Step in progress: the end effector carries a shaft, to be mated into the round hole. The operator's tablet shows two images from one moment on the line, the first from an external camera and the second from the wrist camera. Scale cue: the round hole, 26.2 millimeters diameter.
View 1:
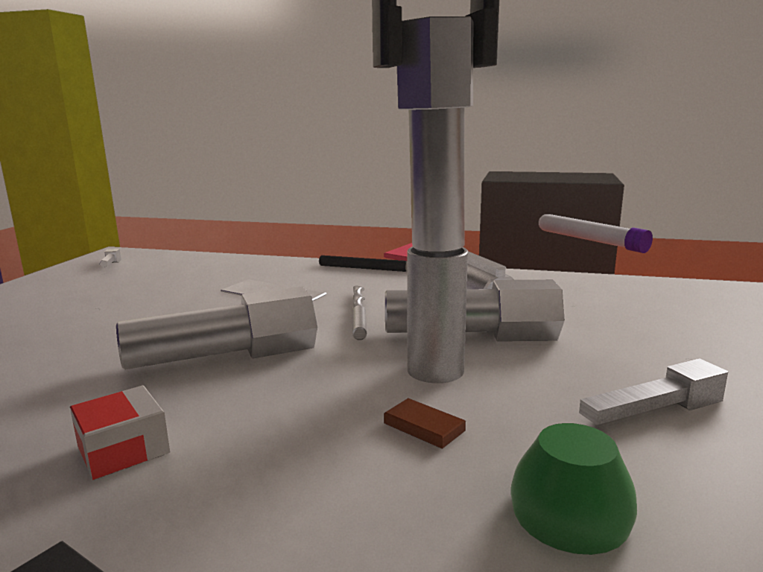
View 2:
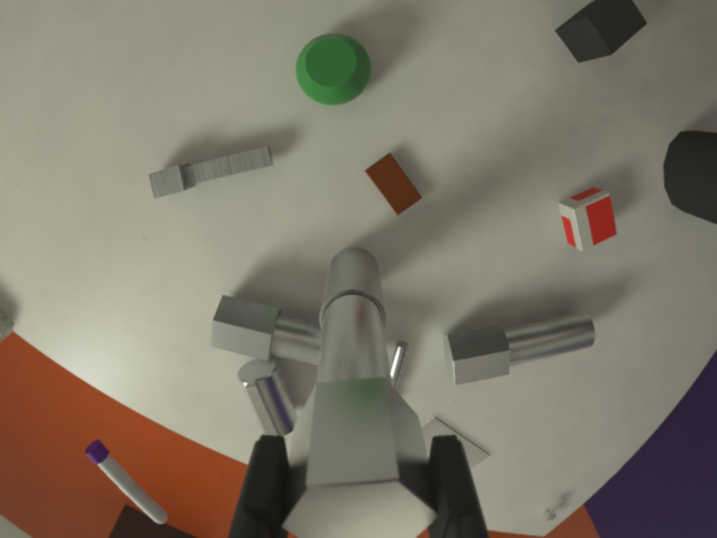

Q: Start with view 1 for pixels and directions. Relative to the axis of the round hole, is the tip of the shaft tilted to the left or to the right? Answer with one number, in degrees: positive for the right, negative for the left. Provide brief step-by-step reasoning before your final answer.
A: Tip at (438, 247)
50 mm back along its center line: (436, 140)
If it were straight, that would be at (439, 140)
The difference has a component of 3.1 px to the left
At about 2.21 px/mm, that's 3.1 / 2.21 = 1.4 mm
Its tail end leans asin(1.4 / 50) = 2° that way, so its tip points to the right
Final answer: +2
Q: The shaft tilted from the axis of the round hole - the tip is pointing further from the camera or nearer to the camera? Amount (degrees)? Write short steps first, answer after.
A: If it were straight, the shaft would be seen about 76° from end-on
It's seen about 75° from end-on
Its tail end leans 76 - 75 = 1° nearer to the camera, so its tip points further from the camera
Final answer: further, 1 degree
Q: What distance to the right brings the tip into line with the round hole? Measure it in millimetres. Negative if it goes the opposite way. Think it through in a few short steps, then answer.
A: Tip at (438, 247), round hole at (437, 250)
Gap along the axis ≈ 1.9 mm
Pushed straight in, it lands at (438, 250)
Its miss has a component of 0.9 px to the right
Scale that way ≈ 2.08 px/mm
Offset = 0.9 / 2.08 = 0.4 mm
Final answer: -0.4
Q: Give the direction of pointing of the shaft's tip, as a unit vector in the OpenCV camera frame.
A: [0.04, 0.95, 0.31]
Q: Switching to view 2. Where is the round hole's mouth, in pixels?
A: (352, 320)
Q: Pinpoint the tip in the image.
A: (352, 320)
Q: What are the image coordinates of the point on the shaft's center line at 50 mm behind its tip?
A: (354, 391)
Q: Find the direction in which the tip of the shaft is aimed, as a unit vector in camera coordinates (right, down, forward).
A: [-0.03, -0.34, 0.94]
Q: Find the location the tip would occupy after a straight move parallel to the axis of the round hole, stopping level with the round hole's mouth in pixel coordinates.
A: (352, 318)
